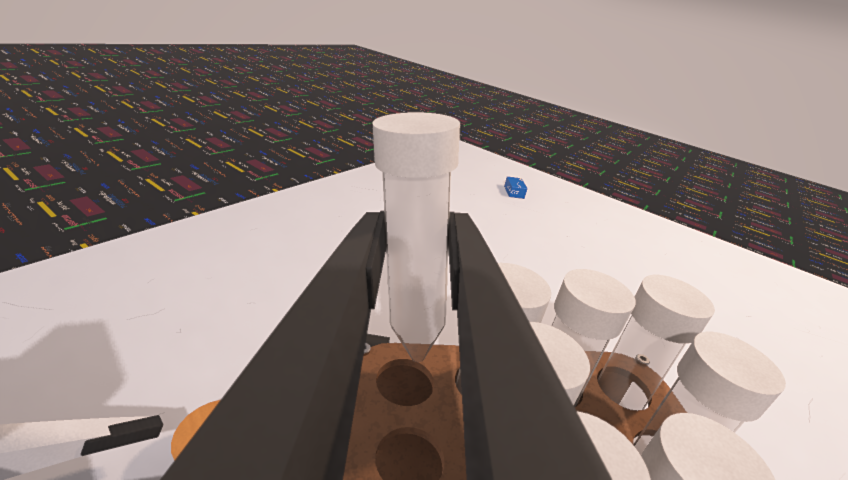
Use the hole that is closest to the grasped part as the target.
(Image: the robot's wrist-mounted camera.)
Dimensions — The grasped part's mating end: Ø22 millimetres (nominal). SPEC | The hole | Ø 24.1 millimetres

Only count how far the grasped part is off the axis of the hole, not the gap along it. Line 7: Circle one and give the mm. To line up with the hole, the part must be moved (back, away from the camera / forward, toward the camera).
Forward, toward the camera, 5.3 mm
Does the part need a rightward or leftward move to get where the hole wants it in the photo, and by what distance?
Leftward, 3.3 mm
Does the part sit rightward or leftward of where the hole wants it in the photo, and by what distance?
Rightward, 3.3 mm
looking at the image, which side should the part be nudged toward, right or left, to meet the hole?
left
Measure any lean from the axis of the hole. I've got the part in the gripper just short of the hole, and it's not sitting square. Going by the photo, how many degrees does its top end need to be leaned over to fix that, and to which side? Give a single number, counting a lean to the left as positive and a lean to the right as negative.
-8.8°
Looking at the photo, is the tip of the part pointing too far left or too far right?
It's pointing too far right.
